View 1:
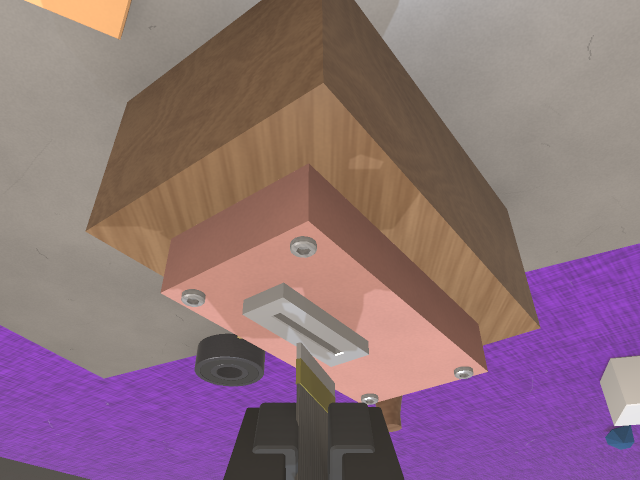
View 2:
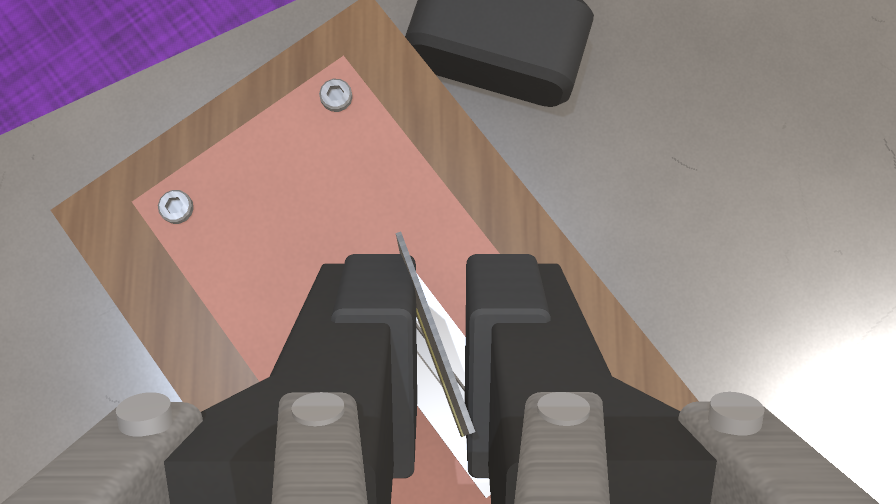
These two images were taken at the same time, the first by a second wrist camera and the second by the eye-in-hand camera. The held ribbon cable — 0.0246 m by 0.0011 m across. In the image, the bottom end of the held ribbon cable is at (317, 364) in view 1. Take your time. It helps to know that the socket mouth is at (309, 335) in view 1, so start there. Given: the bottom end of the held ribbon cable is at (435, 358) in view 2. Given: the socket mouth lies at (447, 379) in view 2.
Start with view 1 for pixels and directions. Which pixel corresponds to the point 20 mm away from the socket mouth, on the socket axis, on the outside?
(309, 413)
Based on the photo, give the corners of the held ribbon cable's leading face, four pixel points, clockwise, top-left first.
(296, 343), (301, 342), (334, 383), (330, 383)
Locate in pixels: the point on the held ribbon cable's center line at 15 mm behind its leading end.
(317, 424)
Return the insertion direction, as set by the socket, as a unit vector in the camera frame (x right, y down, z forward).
[-0.01, -0.79, 0.61]
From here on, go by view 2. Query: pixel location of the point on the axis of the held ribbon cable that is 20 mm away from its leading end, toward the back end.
(435, 343)
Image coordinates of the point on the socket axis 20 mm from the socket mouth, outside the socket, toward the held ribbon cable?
(449, 368)
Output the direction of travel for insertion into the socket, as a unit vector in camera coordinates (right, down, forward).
[-0.01, 0.21, 0.98]
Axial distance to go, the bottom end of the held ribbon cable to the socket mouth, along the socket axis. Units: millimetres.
6.5 mm
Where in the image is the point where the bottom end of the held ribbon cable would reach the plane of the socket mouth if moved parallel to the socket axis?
(436, 362)
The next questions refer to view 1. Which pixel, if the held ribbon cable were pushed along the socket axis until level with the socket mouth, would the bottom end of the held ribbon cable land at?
(316, 340)
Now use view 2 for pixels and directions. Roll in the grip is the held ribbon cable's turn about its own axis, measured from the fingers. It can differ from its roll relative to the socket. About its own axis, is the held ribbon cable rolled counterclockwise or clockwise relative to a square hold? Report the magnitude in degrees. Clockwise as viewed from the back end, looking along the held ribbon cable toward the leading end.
counterclockwise, 20 degrees
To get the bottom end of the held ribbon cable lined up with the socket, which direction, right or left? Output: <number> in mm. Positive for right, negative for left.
1.9
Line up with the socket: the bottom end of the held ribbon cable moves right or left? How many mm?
right, 1.9 mm
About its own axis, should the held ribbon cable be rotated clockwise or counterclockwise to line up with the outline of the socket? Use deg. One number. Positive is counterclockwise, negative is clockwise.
17
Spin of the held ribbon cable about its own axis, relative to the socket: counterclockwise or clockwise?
clockwise
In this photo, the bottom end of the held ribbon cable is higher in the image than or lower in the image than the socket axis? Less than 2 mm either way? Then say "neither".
higher
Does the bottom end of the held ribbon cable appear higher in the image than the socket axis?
yes
